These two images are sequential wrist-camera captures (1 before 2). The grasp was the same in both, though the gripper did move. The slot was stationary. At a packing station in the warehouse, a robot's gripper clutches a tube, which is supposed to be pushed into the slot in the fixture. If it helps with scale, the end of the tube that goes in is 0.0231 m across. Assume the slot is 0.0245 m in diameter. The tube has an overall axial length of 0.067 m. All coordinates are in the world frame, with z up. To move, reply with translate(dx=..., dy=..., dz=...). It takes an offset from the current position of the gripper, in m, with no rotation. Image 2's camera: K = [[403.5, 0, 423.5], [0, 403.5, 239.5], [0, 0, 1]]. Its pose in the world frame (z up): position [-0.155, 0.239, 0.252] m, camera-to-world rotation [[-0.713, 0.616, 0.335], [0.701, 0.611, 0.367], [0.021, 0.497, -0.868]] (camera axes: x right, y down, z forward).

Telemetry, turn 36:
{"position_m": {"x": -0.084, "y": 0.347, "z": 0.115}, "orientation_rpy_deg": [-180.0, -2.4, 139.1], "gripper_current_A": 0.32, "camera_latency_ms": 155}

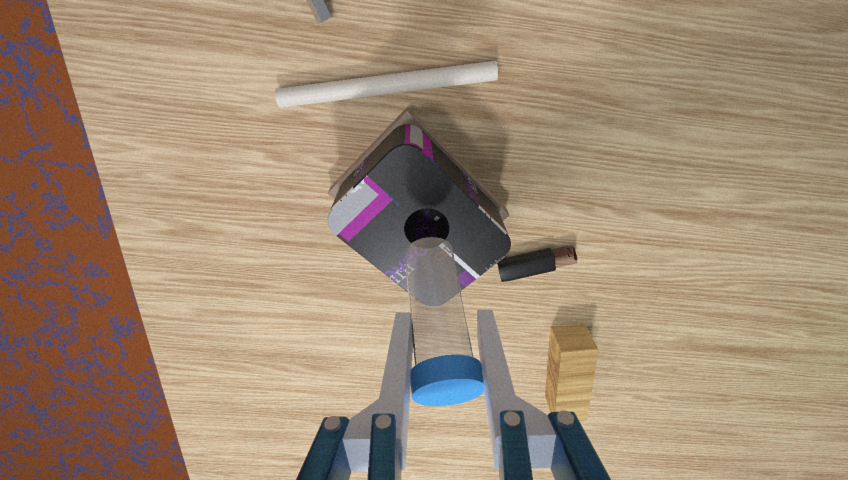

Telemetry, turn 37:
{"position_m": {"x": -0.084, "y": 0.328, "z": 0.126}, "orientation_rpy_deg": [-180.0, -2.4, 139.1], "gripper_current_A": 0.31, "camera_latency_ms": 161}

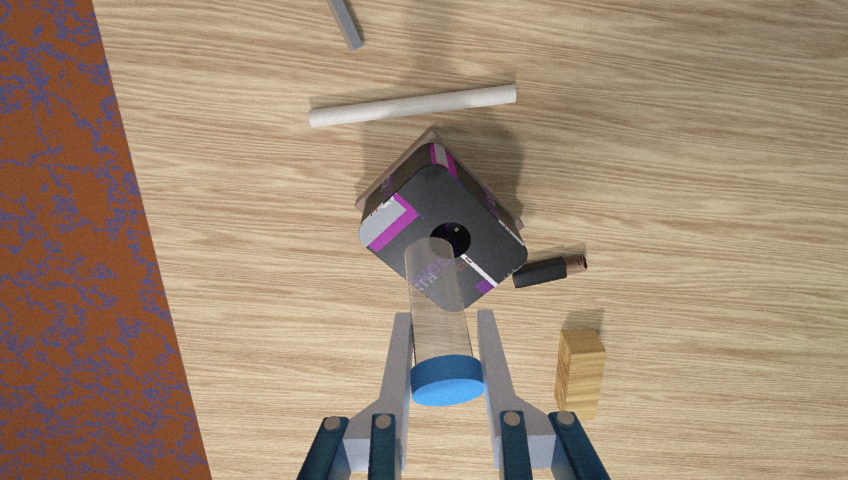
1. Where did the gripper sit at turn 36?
{"x": -0.084, "y": 0.347, "z": 0.115}
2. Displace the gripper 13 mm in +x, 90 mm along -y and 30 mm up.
translate(dx=0.013, dy=-0.090, dz=0.030)
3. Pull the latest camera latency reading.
161 ms
